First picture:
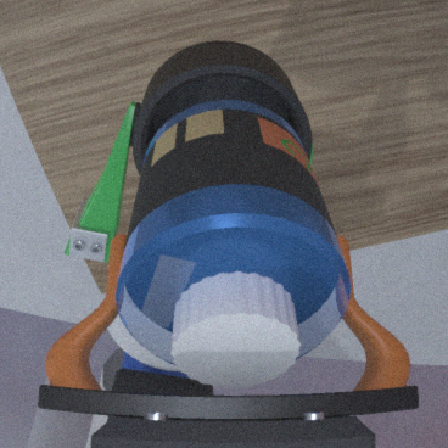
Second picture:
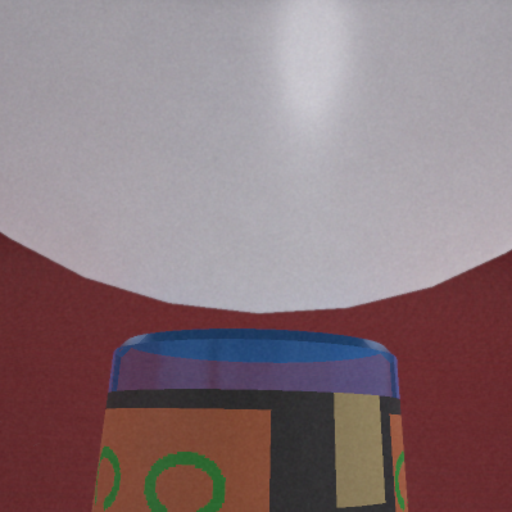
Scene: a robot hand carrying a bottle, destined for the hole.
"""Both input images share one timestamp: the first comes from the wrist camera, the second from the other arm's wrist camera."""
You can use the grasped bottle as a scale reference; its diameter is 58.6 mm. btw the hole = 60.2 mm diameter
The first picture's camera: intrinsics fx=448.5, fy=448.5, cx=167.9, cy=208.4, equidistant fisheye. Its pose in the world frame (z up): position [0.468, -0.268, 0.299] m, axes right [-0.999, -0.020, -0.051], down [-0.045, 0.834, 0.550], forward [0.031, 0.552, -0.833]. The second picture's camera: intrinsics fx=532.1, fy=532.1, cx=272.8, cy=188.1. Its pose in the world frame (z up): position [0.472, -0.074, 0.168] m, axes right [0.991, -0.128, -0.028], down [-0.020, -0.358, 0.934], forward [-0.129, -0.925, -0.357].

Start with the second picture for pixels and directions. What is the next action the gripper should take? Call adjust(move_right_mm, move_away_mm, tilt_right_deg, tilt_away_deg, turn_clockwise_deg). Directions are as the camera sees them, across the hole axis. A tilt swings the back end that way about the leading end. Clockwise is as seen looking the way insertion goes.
adjust(0.3, -0.3, 0, 0, 0)
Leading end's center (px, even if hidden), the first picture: (225, 174)
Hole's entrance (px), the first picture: (222, 151)
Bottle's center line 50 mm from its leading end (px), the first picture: (232, 273)
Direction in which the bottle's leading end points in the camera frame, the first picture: [0.07, -0.59, 0.81]
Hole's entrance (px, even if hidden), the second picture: (260, 269)
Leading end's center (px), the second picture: (256, 349)
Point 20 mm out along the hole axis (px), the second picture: (257, 361)
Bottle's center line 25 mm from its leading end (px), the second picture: (252, 481)
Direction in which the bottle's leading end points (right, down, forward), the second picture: [0.02, -0.91, 0.40]
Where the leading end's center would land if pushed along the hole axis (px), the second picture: (258, 269)
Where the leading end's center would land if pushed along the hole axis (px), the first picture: (223, 150)
